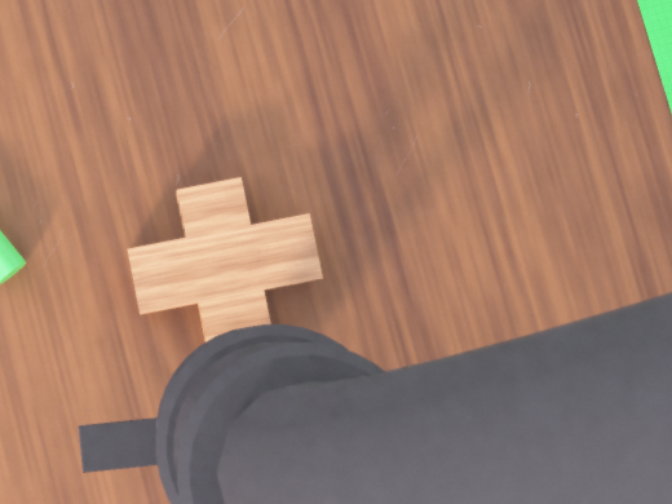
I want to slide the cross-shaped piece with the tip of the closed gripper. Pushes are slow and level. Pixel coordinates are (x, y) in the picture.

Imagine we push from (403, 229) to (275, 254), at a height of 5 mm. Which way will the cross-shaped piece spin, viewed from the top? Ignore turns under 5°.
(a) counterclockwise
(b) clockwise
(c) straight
c

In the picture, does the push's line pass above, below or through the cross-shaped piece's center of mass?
Through it

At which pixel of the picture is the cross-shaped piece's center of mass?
(223, 264)

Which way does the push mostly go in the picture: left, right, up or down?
left
